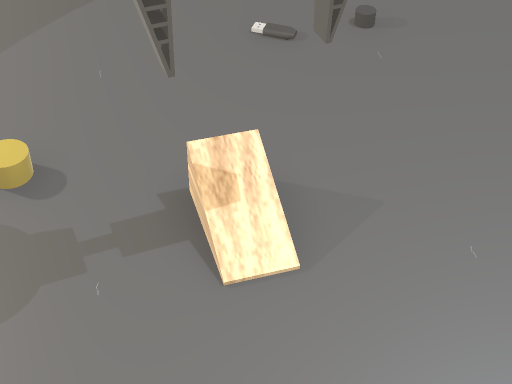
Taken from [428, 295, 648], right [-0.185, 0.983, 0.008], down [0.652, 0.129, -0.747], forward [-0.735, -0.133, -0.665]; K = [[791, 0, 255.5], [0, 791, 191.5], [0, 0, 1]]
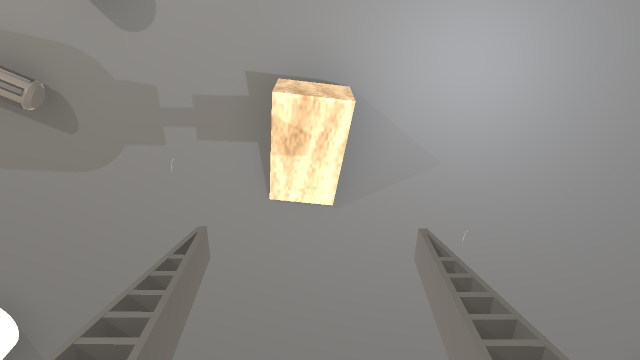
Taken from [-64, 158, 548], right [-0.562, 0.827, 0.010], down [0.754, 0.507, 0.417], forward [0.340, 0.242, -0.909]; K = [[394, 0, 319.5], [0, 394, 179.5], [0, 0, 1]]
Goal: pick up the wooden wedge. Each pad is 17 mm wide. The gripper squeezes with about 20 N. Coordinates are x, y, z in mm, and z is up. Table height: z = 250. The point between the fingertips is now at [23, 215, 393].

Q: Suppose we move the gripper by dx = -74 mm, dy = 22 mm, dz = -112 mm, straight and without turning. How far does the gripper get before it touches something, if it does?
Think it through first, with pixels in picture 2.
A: Path of the gripper's tip: [312, 243] to [401, 89]
Height above the table: 143 mm to 31 mm
After 118 mm, a finger hits the wooden wedge at [312, 99].
Answer: About 118 mm

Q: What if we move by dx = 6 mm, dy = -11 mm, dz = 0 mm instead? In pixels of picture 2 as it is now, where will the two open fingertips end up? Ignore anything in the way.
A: [180, 239] and [388, 241]

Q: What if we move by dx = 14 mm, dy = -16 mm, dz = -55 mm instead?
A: [196, 194] and [359, 196]

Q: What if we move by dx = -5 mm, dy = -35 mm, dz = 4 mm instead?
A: [139, 201] and [364, 204]

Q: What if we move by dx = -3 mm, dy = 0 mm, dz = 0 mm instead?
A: [211, 238] and [419, 240]

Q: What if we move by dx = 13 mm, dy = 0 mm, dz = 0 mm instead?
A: [195, 262] and [398, 263]

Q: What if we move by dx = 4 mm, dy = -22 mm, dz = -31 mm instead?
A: [181, 195] and [365, 197]

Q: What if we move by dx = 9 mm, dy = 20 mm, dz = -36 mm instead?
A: [247, 233] and [417, 235]
